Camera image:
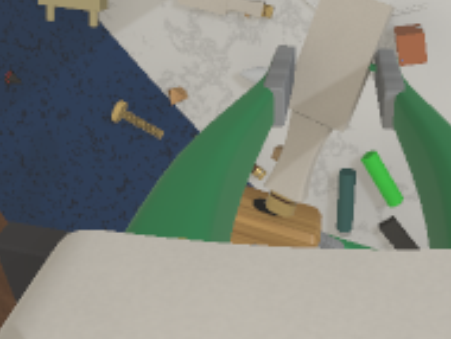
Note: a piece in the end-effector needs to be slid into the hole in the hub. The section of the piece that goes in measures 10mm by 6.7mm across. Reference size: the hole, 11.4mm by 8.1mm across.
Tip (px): [278, 210]
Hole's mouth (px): [268, 207]
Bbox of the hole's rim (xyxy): [252, 198, 284, 215]
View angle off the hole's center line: 57°
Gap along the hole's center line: 3.1 mm
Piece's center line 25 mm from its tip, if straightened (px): [300, 147]
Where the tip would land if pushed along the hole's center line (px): [276, 217]
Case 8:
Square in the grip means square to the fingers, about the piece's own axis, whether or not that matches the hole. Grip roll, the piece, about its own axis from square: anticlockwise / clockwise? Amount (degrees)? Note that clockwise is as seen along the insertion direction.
Hard to tell from this view: probably between 42° clockwise and 7° clockwise. A closer look or another angle would help.
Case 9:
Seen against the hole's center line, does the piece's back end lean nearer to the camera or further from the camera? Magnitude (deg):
7° further
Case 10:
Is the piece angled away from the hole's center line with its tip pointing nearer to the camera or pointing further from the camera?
Nearer
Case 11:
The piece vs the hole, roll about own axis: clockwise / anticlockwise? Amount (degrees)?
Hard to tell from this view: somewhere between 30° clockwise and 6° anticlockwise. A closer look or another angle would help.
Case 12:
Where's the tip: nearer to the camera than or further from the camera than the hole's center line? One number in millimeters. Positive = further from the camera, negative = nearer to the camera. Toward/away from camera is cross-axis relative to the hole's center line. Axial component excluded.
-4.5
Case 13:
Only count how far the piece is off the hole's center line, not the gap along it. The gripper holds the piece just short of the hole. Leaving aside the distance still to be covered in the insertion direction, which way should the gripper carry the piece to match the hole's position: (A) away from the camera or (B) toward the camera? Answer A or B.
A
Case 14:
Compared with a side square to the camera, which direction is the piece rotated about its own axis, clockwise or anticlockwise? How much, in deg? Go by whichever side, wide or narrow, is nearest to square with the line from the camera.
Can't tell exactly from this view: probably between 17° clockwise and 19° anticlockwise. A closer look or another angle would help.
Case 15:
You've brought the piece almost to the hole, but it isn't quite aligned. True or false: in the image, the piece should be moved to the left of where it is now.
True
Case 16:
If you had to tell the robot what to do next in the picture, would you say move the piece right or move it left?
I'd say move it left.
